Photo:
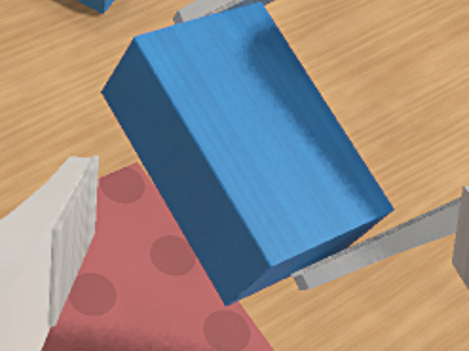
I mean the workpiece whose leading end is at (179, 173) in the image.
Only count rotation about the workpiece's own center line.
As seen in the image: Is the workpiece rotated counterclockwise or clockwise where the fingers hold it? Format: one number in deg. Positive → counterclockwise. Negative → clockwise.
9
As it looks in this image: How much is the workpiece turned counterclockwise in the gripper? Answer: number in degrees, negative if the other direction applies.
9
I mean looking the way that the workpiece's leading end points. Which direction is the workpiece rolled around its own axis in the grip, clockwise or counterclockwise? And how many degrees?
clockwise, 9°
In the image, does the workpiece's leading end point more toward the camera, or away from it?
toward
